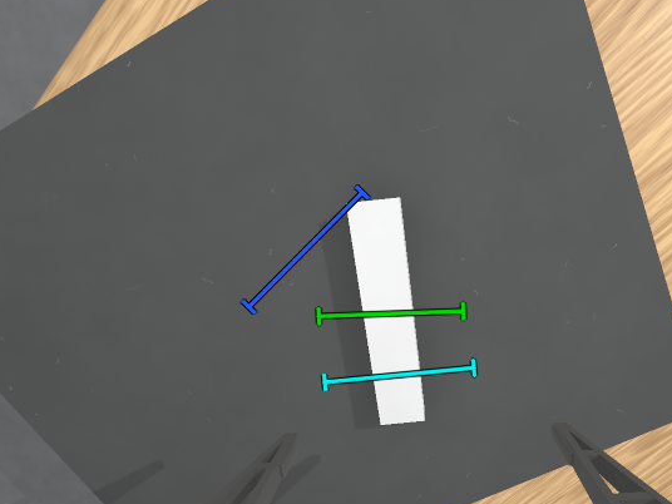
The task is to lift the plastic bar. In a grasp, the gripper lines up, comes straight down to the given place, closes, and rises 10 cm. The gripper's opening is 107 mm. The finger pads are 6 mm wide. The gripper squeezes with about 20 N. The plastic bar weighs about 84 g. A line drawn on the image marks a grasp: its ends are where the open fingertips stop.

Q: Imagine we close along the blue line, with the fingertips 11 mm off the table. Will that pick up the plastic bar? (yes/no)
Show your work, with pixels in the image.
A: Open fingertips: (248, 306) and (362, 192)
Way in: clear.
The fingers overlap it by 7 mm from their tips.
They only catch its edge, so the first finger pushes it aside.
Answer: no
